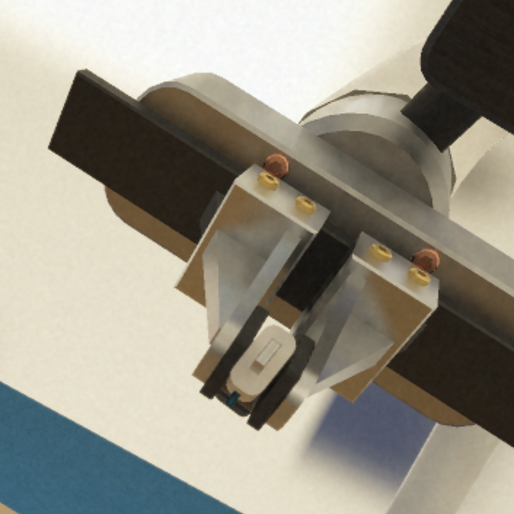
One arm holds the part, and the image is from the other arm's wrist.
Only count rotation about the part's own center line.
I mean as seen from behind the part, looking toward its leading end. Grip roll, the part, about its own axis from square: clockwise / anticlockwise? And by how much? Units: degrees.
Anticlockwise, 4°

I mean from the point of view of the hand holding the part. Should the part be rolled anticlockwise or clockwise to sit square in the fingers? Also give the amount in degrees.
Clockwise, 4°
